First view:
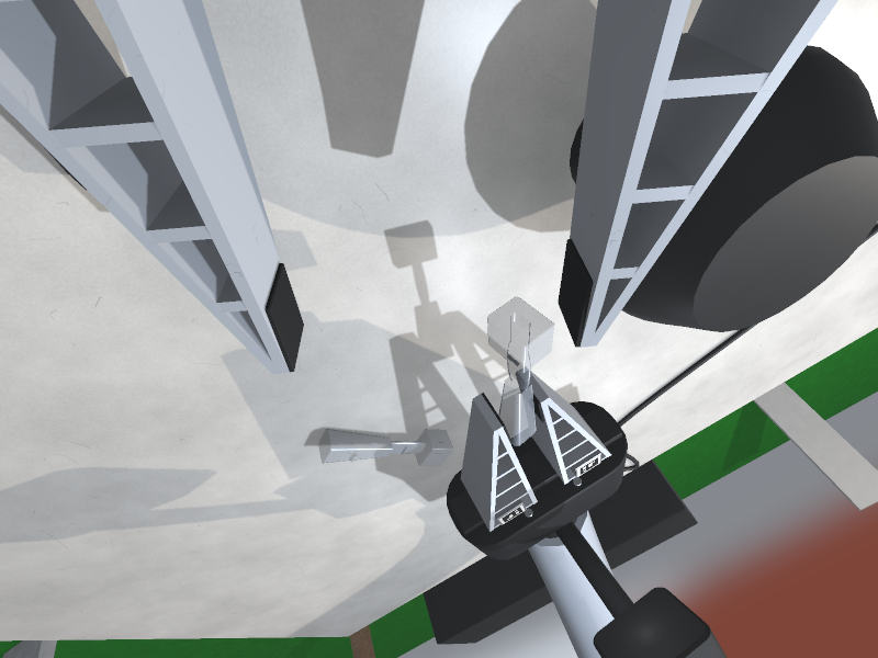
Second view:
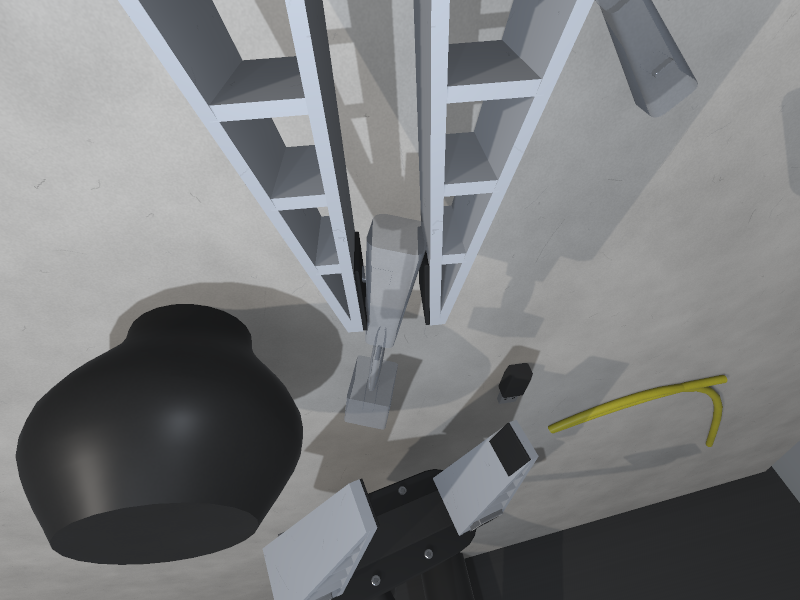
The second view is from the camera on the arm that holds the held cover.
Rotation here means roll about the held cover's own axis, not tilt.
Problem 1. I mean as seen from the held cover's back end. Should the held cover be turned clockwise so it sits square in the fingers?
No
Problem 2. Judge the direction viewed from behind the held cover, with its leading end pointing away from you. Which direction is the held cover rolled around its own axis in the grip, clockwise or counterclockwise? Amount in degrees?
Clockwise, 12°
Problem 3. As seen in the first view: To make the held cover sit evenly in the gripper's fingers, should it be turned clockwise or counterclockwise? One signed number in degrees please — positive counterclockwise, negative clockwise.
-12
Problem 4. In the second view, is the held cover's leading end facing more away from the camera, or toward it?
Away
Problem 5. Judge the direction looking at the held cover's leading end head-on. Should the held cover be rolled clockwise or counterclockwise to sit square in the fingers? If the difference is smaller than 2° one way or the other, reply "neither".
Clockwise
